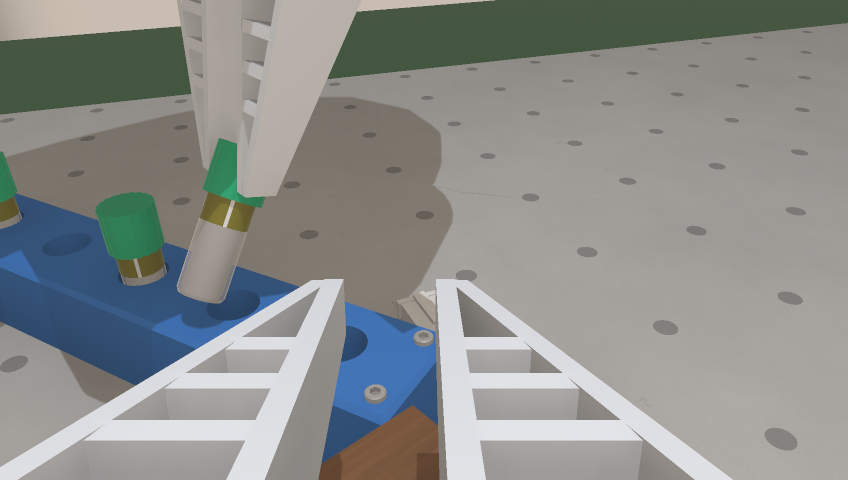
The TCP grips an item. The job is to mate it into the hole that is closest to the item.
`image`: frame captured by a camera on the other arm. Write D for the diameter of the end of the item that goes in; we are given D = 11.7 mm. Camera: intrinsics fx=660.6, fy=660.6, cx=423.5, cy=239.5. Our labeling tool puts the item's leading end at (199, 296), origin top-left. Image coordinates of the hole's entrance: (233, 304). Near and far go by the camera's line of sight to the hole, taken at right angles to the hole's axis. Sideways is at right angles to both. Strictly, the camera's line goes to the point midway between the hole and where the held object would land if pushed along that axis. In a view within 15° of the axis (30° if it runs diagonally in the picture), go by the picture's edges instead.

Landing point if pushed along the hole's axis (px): (205, 321)
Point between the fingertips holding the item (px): (238, 180)
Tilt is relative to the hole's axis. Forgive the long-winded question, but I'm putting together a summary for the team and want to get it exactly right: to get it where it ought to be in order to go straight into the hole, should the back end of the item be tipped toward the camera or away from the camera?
Toward
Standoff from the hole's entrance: 7.6 mm
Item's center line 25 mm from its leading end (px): (232, 198)
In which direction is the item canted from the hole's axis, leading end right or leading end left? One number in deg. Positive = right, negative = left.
-29
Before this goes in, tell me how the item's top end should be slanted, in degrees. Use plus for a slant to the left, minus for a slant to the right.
+29°
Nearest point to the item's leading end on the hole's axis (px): (228, 280)
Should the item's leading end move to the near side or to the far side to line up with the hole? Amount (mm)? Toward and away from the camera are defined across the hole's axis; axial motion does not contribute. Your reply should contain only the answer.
Far side, 4.4 mm
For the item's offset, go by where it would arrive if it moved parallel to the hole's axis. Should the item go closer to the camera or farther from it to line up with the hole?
Farther
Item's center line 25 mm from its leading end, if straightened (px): (178, 204)
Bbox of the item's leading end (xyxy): [178, 288, 221, 303]
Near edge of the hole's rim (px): (237, 319)
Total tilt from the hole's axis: 35°
